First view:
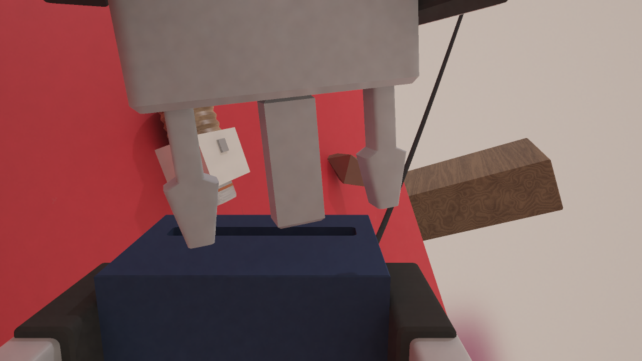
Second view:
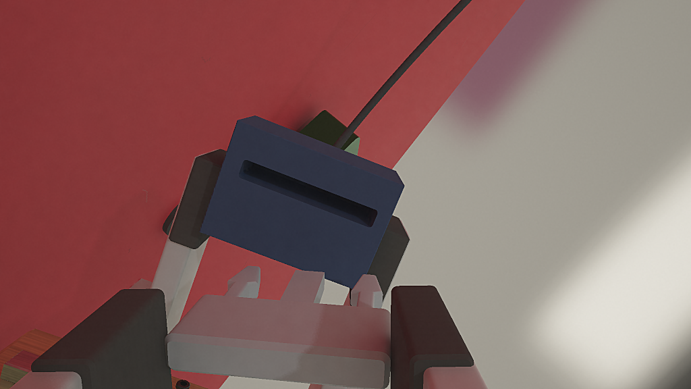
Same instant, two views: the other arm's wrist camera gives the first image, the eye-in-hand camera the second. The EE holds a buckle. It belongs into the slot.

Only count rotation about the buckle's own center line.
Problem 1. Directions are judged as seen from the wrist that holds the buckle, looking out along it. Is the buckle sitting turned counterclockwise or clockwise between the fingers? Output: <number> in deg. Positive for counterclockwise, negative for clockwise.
-2.6
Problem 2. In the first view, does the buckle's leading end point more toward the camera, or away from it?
away
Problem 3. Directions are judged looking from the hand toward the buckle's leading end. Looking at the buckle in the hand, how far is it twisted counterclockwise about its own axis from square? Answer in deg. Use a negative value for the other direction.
-2.6
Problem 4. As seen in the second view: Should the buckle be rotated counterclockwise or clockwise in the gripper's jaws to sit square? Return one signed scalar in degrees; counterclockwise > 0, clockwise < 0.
2.6
